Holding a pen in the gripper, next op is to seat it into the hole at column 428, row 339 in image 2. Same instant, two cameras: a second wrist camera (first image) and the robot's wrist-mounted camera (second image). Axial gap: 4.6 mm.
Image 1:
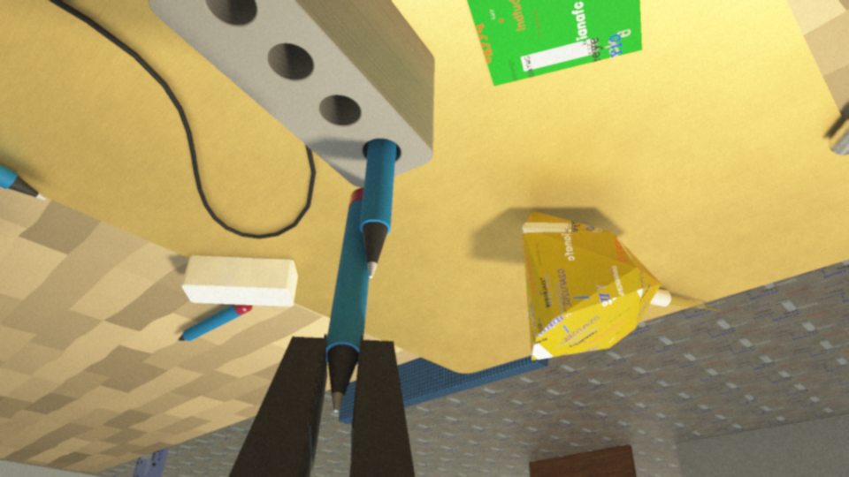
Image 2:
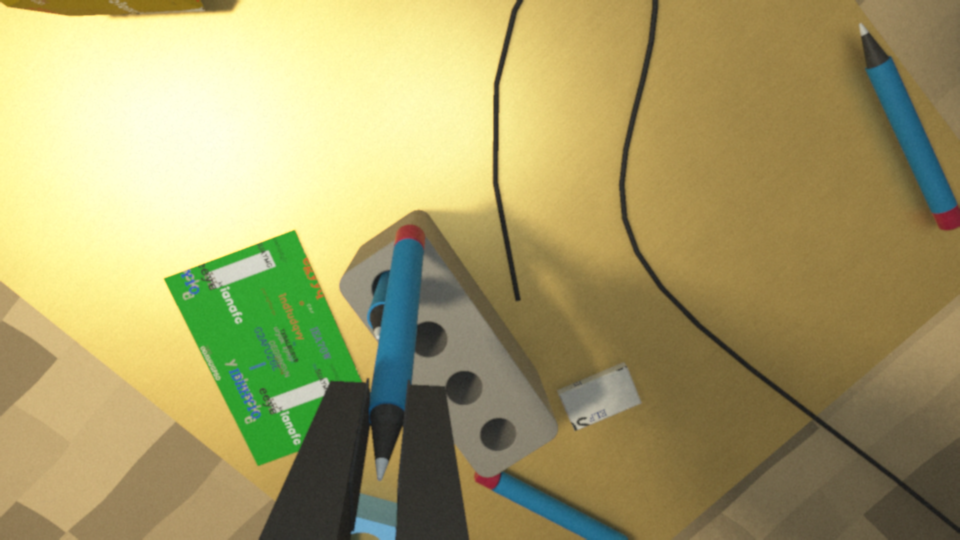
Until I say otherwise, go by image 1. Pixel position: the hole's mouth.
(339, 111)
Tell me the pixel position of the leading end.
(363, 197)
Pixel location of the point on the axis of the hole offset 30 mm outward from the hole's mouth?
(328, 190)
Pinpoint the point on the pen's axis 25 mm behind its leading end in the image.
(358, 239)
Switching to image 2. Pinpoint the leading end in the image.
(410, 235)
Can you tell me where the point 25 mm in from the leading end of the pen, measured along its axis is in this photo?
(404, 283)
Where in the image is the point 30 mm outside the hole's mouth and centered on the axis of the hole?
(426, 375)
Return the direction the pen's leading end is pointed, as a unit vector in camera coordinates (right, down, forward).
[-0.02, -0.57, 0.82]
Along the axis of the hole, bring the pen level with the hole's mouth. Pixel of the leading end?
(411, 232)
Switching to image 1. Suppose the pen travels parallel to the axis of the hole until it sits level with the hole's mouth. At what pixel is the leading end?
(364, 187)
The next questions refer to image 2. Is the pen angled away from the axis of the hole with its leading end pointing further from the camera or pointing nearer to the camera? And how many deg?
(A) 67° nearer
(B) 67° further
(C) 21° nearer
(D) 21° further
C
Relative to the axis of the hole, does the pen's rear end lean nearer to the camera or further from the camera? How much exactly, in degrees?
21° further
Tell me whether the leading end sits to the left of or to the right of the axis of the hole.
Left
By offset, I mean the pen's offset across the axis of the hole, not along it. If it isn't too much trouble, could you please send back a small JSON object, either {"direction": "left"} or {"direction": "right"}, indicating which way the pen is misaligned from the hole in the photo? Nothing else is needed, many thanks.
{"direction": "left"}
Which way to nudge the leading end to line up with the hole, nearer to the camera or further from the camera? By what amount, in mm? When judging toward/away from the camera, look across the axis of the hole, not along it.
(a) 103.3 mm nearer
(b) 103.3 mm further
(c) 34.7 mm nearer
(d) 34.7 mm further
d
